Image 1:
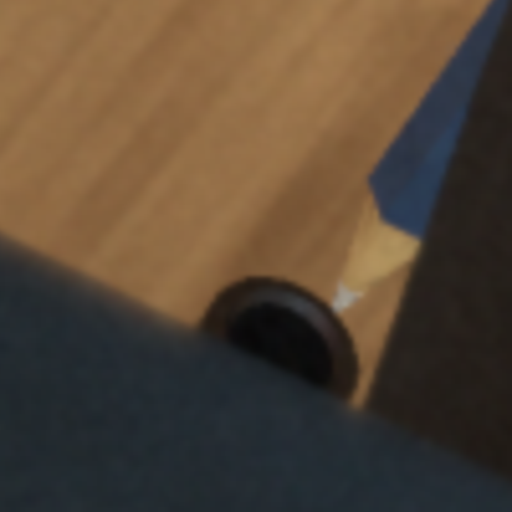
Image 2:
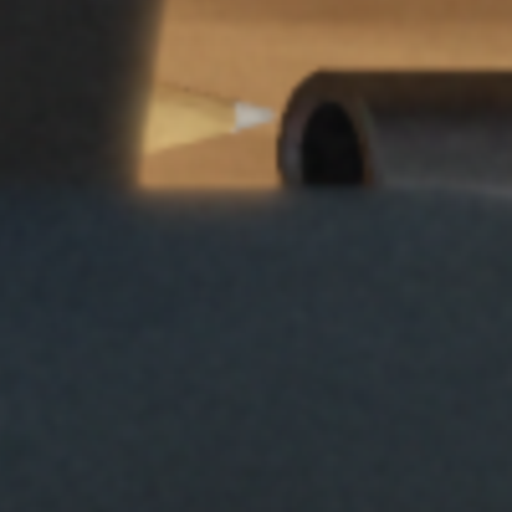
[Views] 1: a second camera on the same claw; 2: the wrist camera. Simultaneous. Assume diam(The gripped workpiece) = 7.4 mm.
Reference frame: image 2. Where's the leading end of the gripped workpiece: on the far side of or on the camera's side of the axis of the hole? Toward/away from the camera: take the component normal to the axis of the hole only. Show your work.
Image 2: leading end at (270, 115), hole at (322, 166)
Image 1: leading end at (336, 307), hole at (285, 345)
Let g be the gap along the axis, d the offset away from image 2's camera, and s the offset downward in image 2
s ≈ -3.3 mm
In image 2 it looks 2.8 mm out along the axis: 0.88 g + 0.47 d + 0.01 s = 2.8
In image 1 it looks 1.5 mm across the axis (right is positive): -0.64 d - 0.77 s = 1.5
Solving: g = 2.4 mm, d = 1.6 mm
So: Far side
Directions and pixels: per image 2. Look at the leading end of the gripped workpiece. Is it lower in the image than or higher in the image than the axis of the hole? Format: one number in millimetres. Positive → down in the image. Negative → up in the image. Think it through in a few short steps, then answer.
Leading end at (270, 115), hole at (322, 166)
Gap along the axis ≈ 2.3 mm
Pushed straight in, it lands at (305, 115)
Its miss has a component of 51.4 px up in the image
Scale that way ≈ 15.6 px/mm
Offset = 51.4 / 15.6 = 3.3 mm
So: -3.3
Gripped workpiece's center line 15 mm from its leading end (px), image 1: (438, 163)
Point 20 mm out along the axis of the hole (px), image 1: (423, 149)
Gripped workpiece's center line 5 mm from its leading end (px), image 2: (194, 115)
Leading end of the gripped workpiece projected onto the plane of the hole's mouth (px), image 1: (321, 329)
